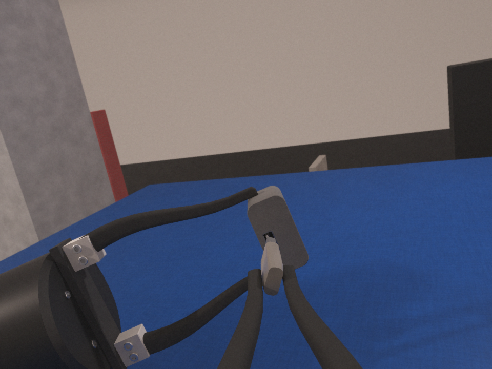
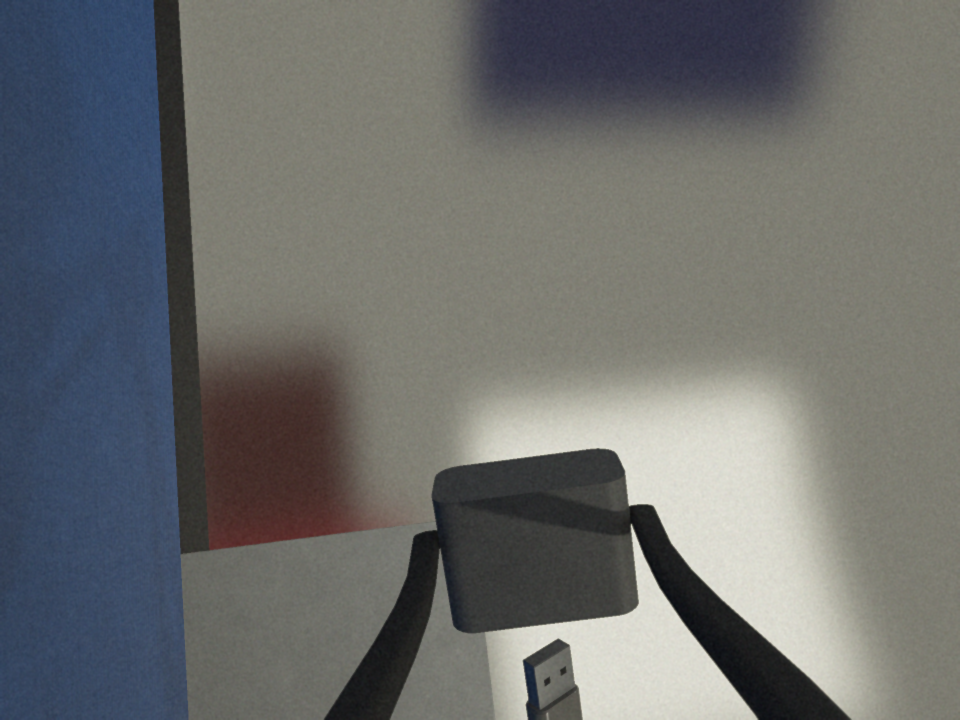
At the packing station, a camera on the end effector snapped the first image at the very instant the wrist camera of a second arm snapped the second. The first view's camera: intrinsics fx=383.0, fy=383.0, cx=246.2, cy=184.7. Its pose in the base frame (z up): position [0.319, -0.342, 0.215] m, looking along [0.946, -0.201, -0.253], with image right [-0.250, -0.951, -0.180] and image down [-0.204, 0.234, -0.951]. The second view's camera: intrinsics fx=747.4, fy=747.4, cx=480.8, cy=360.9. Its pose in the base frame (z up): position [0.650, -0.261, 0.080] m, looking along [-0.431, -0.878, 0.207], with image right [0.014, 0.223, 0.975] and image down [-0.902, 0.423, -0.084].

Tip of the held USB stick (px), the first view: (268, 247)
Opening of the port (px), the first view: (271, 242)
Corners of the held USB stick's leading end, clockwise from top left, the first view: (267, 236), (275, 238), (269, 258), (261, 256)
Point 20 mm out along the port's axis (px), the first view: (273, 254)
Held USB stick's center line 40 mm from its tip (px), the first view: (272, 276)
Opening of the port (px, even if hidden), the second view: (535, 611)
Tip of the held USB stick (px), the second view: (546, 651)
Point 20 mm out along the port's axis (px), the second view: (545, 683)
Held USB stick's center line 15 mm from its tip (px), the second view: (553, 705)
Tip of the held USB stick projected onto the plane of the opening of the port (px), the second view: (541, 615)
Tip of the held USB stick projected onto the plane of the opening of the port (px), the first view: (267, 241)
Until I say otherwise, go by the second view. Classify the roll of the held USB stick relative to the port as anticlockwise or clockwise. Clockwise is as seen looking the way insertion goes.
Clockwise
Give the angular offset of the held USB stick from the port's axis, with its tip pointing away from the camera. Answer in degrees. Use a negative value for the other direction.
0
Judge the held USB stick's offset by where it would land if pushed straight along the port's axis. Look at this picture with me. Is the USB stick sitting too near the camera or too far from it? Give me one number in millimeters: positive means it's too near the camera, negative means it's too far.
+1.8 mm
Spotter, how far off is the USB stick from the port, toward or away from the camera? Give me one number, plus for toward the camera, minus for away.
+1.8 mm
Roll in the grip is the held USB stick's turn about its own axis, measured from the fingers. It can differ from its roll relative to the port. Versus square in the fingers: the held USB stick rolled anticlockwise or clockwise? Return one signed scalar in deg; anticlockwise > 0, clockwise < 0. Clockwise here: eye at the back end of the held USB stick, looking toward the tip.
-22
